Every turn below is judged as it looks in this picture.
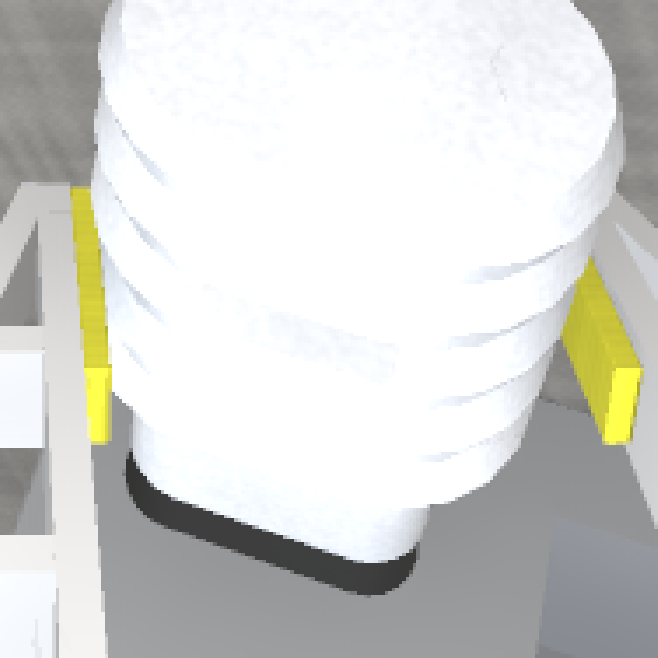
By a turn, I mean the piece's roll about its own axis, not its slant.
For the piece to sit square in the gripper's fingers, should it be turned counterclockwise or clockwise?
counterclockwise

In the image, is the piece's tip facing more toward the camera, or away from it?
away
